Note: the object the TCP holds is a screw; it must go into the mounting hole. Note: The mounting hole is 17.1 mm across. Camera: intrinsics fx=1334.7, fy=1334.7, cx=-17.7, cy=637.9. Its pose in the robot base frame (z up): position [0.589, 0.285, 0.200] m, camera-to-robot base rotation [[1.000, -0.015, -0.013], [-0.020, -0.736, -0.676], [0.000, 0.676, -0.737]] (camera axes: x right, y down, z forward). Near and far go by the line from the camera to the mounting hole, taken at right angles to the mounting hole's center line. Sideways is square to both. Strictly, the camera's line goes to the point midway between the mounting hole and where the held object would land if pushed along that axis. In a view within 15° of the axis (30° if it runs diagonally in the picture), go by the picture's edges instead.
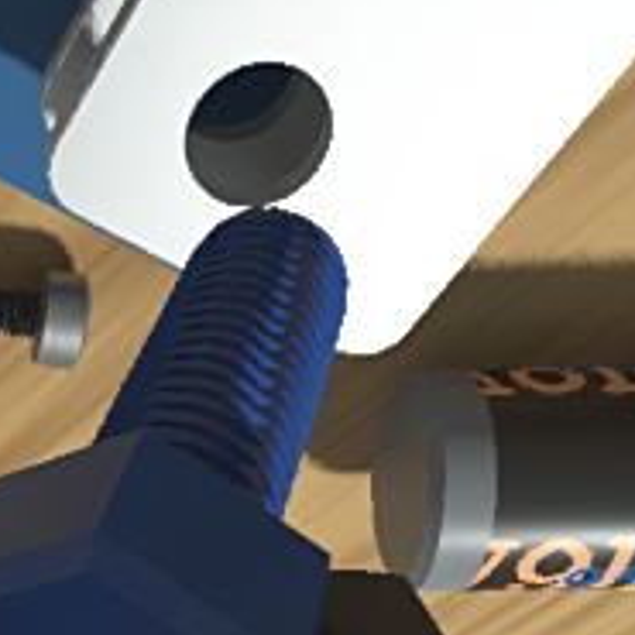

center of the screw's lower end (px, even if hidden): (268, 283)
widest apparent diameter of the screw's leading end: 152 px
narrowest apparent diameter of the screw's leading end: 140 px
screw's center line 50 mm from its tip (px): (137, 598)
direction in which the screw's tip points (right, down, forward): [0.33, -0.63, 0.70]
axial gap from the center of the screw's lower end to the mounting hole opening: 34 mm
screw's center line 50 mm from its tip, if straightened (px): (383, 634)
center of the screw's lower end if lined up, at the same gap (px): (311, 277)
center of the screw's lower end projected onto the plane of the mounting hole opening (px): (221, 142)
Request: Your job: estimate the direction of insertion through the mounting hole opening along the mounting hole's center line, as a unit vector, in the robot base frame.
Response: [0.00, 0.00, -1.00]
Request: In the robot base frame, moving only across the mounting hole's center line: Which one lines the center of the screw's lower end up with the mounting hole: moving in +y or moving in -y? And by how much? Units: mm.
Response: 0 mm
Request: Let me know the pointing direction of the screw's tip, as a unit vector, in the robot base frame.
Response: [0.33, -0.02, -0.94]
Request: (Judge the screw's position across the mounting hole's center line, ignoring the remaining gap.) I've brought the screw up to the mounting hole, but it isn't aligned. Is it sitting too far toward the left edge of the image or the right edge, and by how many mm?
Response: The left edge, 4 mm
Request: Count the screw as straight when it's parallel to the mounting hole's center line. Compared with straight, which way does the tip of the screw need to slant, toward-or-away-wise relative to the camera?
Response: Toward the camera
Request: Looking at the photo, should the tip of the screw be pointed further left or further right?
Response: It should be pointed further left.
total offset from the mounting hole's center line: 4 mm
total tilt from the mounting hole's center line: 19 degrees
